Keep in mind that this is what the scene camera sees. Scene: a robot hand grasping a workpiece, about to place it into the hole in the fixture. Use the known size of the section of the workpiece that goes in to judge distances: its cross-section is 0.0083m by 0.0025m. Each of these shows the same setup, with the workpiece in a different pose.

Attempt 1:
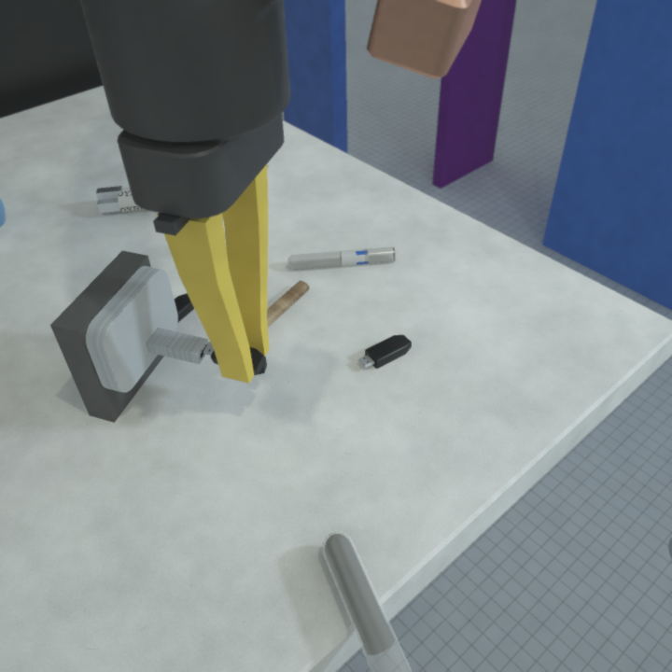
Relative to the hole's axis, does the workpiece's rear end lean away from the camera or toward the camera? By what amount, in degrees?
toward, 5 degrees
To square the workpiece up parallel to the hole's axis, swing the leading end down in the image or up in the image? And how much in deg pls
down, 4 degrees
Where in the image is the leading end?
[206, 347]

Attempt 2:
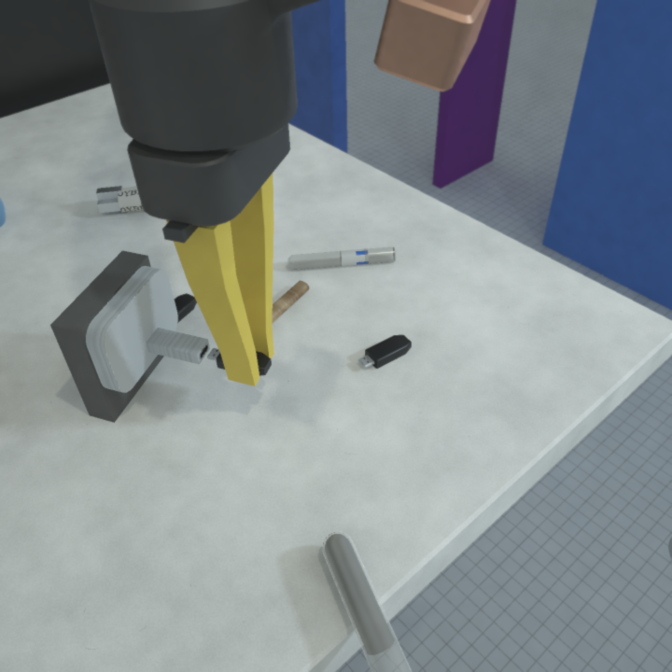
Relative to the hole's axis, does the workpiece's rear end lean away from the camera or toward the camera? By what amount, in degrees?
0 degrees
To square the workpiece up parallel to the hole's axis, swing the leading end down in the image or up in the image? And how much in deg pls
0 degrees
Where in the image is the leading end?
[210, 353]

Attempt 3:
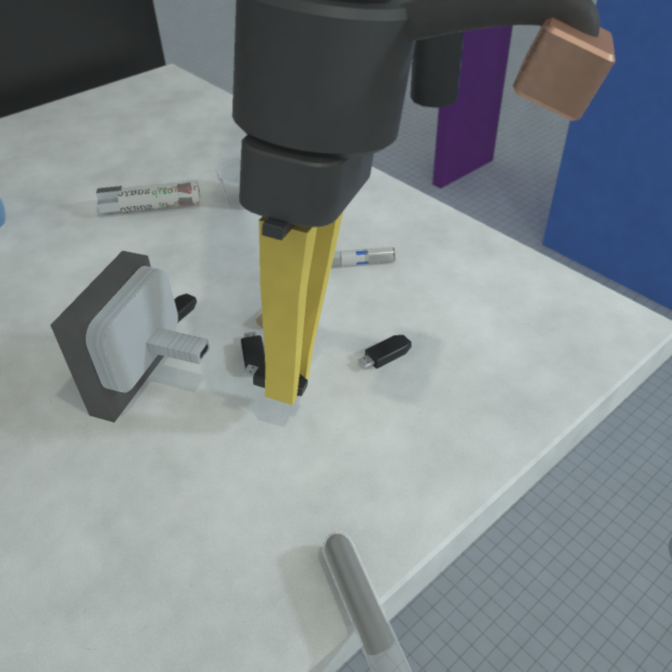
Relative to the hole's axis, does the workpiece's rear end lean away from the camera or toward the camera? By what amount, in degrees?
away, 5 degrees
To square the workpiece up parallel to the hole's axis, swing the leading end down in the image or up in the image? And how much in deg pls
down, 4 degrees
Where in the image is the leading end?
[246, 369]

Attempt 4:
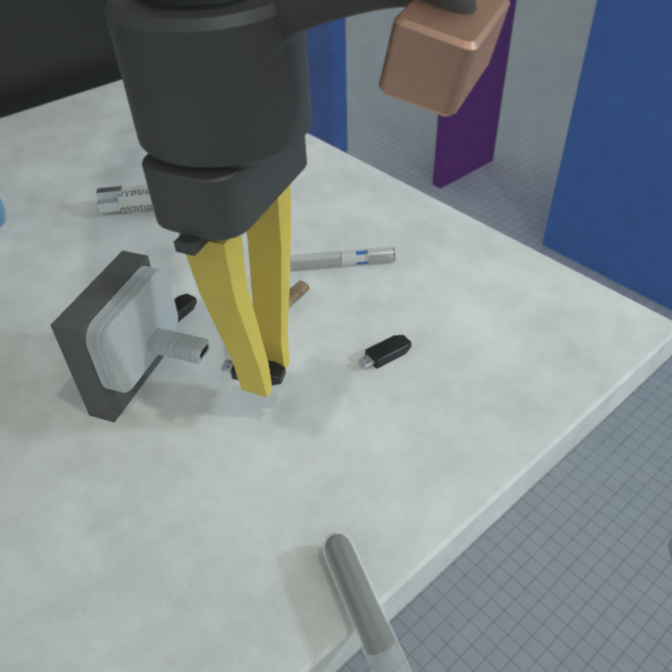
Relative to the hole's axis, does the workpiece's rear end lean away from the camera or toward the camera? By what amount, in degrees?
away, 4 degrees
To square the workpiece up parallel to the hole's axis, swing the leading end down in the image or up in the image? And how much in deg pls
up, 3 degrees
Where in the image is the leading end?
[223, 364]
